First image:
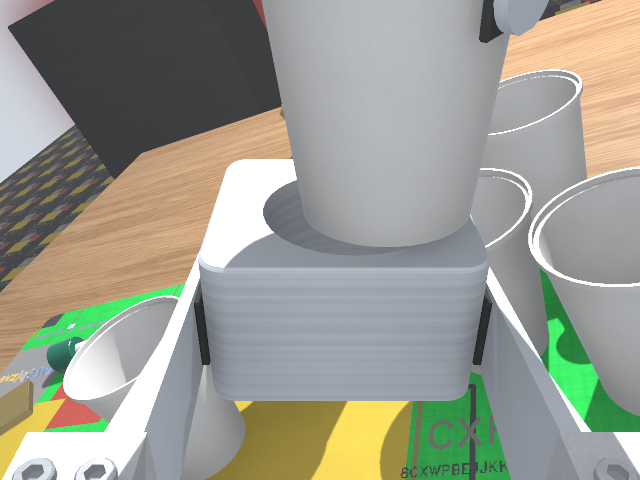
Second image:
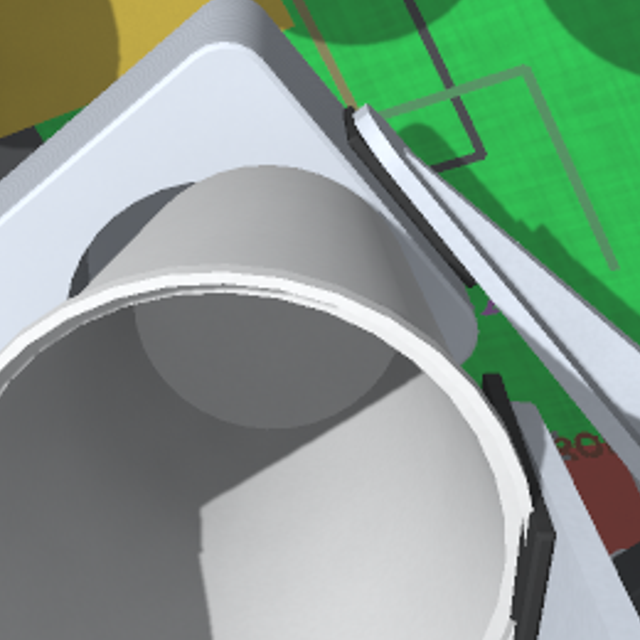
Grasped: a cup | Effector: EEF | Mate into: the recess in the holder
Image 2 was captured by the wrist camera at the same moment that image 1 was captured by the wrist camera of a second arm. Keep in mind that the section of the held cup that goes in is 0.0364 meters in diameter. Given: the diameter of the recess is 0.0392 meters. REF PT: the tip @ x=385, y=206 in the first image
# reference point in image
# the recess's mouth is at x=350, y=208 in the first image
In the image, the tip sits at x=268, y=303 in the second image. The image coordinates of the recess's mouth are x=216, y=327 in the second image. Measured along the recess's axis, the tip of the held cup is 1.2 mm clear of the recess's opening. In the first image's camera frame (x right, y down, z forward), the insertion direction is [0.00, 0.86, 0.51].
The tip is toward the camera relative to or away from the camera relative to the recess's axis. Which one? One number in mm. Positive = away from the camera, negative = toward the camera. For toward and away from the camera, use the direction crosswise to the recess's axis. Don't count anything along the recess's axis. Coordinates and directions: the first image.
-1
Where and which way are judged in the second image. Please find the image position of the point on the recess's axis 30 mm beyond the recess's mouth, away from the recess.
x=206, y=429
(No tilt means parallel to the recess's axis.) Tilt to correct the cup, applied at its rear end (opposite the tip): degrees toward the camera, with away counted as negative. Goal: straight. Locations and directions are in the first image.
2°
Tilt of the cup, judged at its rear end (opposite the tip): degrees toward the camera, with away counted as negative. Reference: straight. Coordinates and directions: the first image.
-2°
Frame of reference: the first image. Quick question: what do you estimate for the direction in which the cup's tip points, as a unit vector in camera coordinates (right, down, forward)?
[0.04, 0.88, 0.48]
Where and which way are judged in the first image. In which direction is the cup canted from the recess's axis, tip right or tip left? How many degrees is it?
right, 3°
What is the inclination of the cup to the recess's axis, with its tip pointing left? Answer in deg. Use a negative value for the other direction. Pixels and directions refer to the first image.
-3
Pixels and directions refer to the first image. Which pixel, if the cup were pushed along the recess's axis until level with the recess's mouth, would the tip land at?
x=385, y=211
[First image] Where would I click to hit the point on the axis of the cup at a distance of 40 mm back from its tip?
x=387, y=14
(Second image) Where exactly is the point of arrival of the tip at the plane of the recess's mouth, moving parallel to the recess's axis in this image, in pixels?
x=268, y=300
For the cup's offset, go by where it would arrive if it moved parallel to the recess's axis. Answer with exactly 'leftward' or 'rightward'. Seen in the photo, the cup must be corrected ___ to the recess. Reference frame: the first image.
leftward
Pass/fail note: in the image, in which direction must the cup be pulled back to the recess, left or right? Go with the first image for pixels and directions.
Left
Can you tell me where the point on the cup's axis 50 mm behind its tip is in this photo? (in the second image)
x=236, y=489
